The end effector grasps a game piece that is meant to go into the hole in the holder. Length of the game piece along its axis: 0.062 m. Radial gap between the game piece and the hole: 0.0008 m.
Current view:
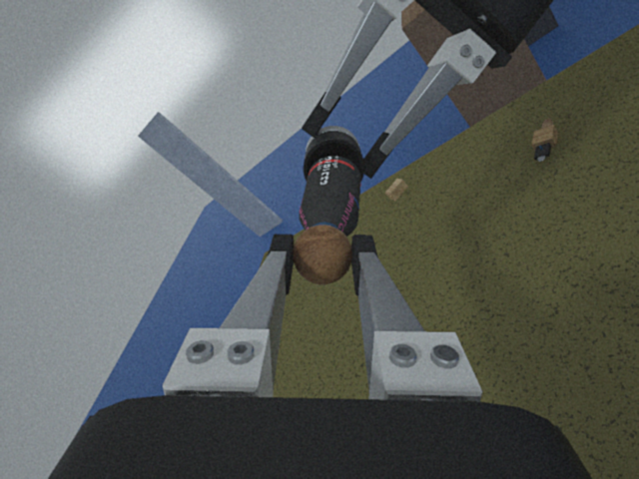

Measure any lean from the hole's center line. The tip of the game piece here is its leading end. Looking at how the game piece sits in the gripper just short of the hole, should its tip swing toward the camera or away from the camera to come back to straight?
Its tip should swing 14° away from the camera.

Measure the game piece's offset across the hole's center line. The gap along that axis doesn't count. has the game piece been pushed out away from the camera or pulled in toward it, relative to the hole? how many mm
pushed out away from the camera, 1.9 mm

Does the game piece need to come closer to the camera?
Yes.

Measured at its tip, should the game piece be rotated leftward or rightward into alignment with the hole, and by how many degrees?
Leftward, 7°
